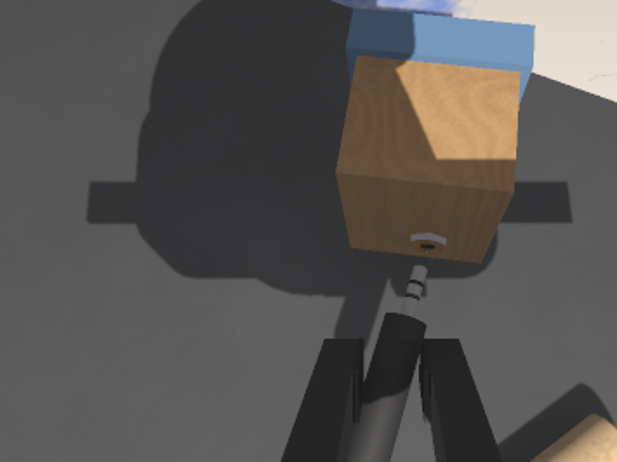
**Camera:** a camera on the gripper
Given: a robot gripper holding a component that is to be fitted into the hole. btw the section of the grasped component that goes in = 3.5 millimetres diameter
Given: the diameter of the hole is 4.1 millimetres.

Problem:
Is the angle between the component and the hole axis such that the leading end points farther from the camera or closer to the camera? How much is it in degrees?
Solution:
farther, 1°

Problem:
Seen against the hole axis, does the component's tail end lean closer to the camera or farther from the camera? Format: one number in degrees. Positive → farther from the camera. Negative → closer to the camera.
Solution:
-1

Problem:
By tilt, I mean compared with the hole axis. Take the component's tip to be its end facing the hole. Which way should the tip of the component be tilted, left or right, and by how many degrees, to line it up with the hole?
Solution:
Left, 9 degrees

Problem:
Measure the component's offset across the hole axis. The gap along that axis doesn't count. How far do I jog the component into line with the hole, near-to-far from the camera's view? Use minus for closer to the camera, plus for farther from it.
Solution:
+2 mm

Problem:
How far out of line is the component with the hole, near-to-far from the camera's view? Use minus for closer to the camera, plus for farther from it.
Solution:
-2 mm
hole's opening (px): (427, 246)
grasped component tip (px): (421, 266)
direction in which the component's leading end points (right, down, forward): [0.28, -0.89, 0.37]
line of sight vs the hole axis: 70°
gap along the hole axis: 6 mm
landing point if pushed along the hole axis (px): (423, 243)
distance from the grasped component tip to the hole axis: 2 mm
